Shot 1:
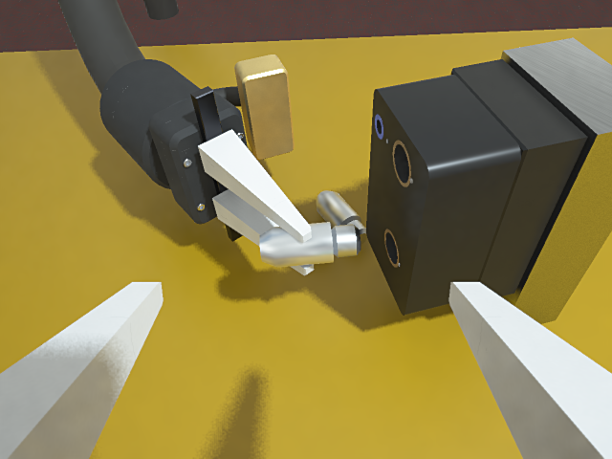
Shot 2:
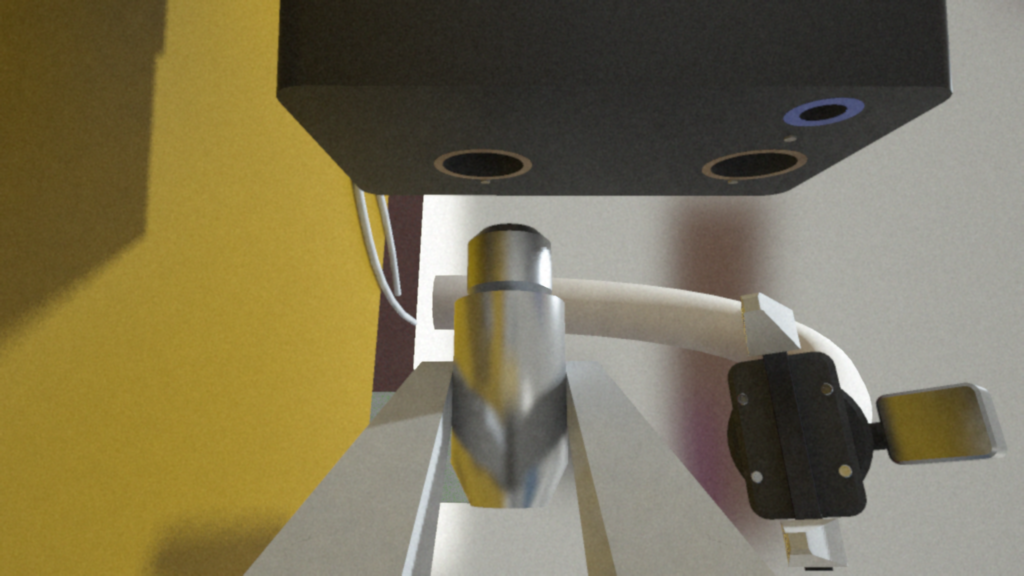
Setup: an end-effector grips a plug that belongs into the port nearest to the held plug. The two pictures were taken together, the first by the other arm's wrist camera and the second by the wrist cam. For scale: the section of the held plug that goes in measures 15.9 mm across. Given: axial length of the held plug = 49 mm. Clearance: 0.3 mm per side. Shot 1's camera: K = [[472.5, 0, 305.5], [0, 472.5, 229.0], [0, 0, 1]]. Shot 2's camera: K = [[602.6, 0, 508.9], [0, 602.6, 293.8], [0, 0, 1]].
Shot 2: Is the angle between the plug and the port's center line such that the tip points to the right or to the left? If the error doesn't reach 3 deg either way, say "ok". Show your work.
Tip at (509, 234)
30 mm back along its center line: (509, 392)
If it were straight, that would be at (509, 392)
The difference has a component of 0.4 px to the left
At about 5.48 px/mm, that's 0.4 / 5.48 = 0.1 mm
Its back end leans asin(0.1 / 30) = 0° that way
So: ok

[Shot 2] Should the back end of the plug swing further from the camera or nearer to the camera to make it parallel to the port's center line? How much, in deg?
10 deg further

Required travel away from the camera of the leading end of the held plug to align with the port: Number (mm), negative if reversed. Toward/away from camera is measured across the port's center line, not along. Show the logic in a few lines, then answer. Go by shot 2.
Shot 2: tip at (509, 234), port at (483, 165)
Shot 1: tip at (359, 239), port at (391, 248)
Let g be the gap along the axis, d the offset away from shot 2's camera, and s the offset to the right in shot 2
s ≈ 5.2 mm
In shot 2 it looks 12.8 mm out along the axis: 0.95 g + 0.3 d - 0.01 s = 12.8
In shot 1 it looks -7.8 mm across the axis (down is positive): 0.81 d - 0.59 s = -7.8
Solving: g = 15.4 mm, d = -5.8 mm
So: 5.8

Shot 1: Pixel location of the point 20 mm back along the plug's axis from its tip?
(319, 243)

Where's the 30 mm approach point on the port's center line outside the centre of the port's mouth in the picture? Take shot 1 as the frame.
(334, 261)

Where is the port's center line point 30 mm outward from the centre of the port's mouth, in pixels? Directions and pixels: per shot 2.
(482, 312)

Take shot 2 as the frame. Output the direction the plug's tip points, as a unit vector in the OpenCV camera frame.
[0.00, -0.97, 0.26]

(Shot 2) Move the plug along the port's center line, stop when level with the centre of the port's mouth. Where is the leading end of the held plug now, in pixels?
(509, 156)

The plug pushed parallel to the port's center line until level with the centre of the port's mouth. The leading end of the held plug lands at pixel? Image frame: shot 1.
(388, 233)
